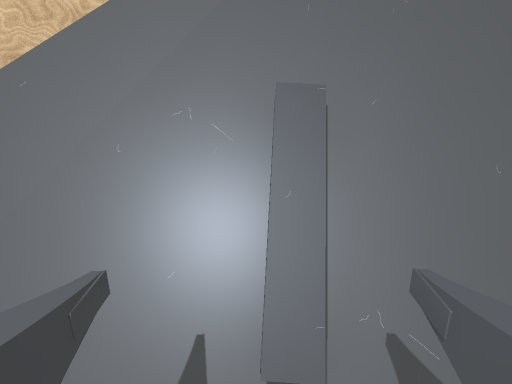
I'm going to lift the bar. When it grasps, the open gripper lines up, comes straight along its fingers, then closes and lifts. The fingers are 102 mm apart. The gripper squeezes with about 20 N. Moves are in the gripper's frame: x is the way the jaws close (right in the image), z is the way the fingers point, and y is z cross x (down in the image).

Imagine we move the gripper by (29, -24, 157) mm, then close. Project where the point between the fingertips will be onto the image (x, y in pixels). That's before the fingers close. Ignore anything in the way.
(295, 137)

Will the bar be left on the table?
No.
